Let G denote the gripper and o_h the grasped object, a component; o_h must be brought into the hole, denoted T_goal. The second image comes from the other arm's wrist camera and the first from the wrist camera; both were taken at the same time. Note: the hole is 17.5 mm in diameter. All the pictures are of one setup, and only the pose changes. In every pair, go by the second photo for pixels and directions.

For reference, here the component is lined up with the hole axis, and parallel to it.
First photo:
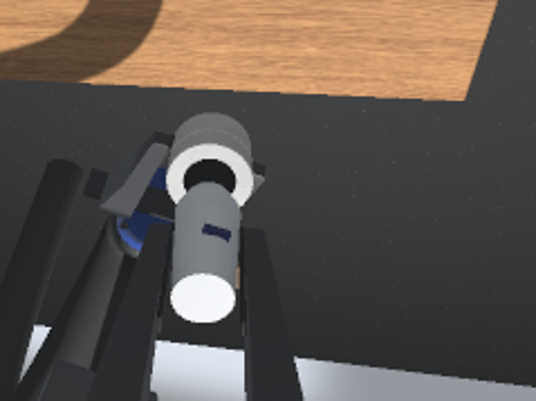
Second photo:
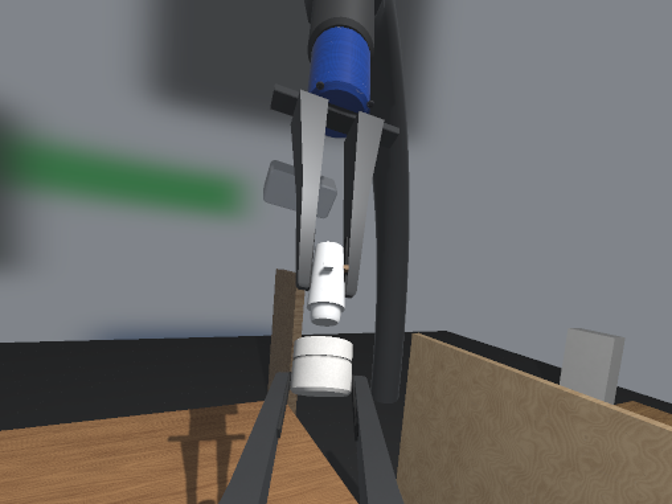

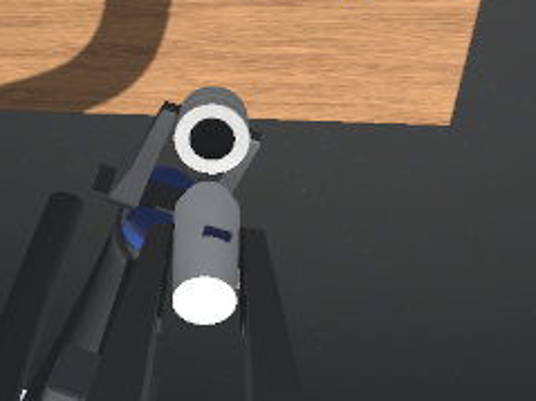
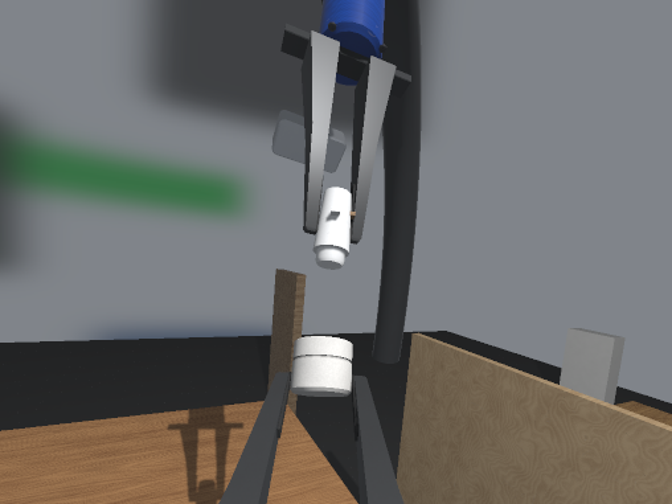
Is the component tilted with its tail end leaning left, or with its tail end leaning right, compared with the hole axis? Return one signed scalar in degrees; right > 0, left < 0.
3
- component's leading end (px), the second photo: (329, 265)
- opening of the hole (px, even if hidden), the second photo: (323, 343)

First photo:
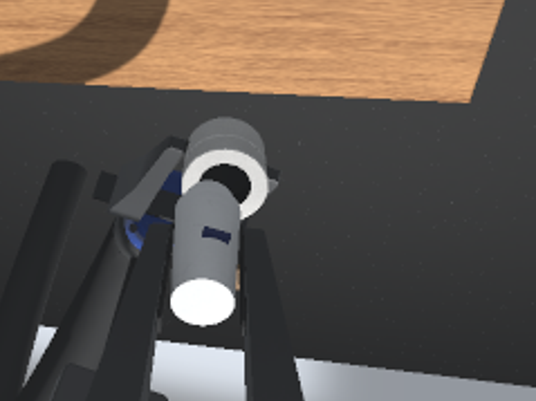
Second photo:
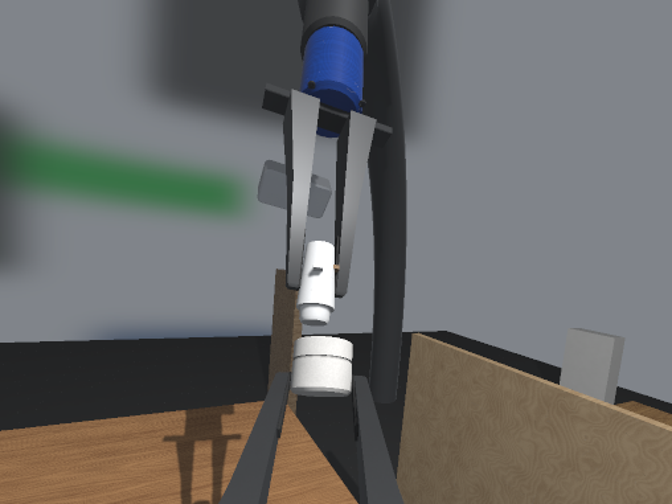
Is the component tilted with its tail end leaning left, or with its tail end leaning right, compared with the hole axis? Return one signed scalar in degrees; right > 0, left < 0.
1
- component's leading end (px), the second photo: (314, 322)
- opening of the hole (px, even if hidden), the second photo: (323, 343)
